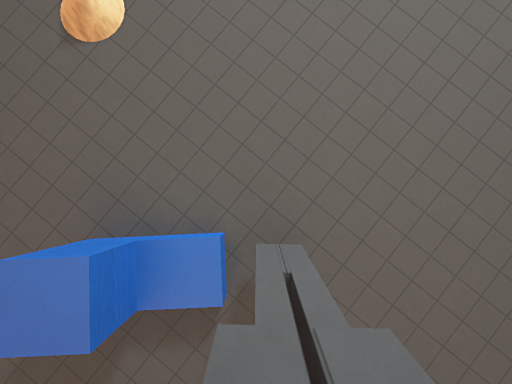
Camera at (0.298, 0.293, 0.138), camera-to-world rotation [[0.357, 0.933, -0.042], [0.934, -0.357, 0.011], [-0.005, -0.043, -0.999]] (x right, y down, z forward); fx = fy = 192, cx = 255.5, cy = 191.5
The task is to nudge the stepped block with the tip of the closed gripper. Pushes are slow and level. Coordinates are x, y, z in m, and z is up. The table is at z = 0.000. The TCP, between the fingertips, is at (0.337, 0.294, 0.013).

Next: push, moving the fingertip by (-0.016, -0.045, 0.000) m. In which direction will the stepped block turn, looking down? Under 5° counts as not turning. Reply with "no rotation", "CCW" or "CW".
no rotation

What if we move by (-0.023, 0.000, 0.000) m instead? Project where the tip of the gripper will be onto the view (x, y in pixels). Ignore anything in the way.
(265, 222)

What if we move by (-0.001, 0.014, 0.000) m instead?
(298, 246)

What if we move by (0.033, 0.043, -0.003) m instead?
(357, 277)

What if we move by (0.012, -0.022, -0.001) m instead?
(253, 284)
